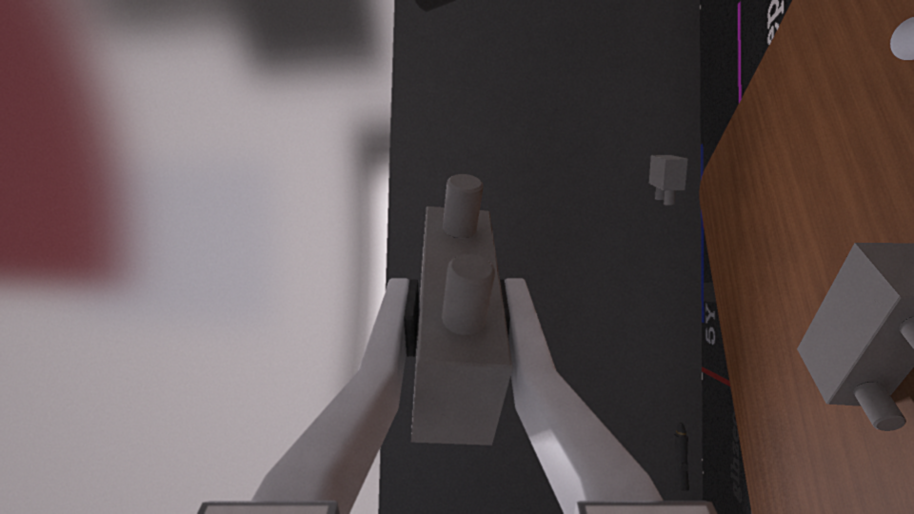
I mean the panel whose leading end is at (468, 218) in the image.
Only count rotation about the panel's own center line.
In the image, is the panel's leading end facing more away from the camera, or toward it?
toward

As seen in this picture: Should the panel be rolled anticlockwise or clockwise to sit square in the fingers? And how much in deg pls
1° clockwise

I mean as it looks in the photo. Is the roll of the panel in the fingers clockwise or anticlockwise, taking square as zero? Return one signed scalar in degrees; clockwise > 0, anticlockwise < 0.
-1

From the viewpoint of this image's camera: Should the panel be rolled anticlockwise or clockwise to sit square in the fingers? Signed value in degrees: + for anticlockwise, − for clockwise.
-1
